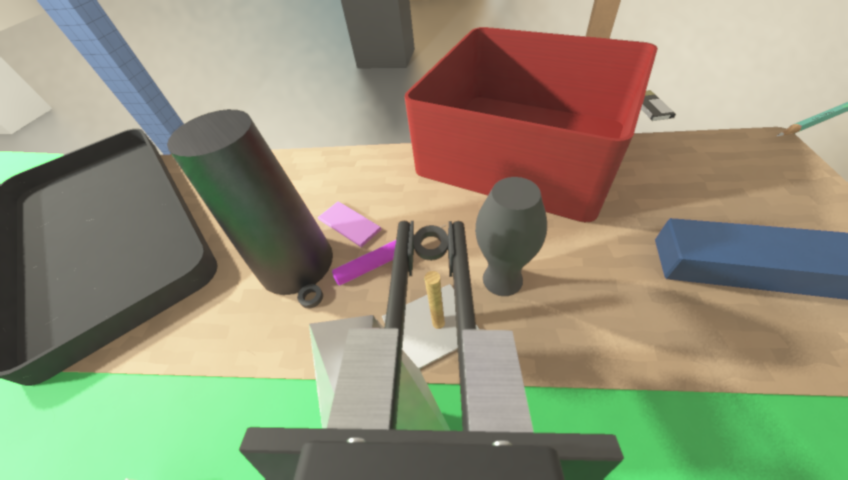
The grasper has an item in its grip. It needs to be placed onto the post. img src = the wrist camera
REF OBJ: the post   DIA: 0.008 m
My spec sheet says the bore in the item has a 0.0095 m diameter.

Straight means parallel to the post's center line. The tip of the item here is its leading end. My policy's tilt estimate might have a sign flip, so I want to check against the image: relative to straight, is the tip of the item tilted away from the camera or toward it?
The tip is tilted away from the camera.

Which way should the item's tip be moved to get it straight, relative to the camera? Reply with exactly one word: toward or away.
toward

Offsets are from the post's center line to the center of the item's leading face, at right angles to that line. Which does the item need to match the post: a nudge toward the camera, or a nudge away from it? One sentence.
It needs a nudge toward the camera.

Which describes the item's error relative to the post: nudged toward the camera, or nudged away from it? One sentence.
It's nudged away from the camera.

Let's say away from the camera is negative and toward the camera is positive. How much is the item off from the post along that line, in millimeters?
-5.3 mm

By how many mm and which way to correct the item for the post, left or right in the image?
1.5 mm left
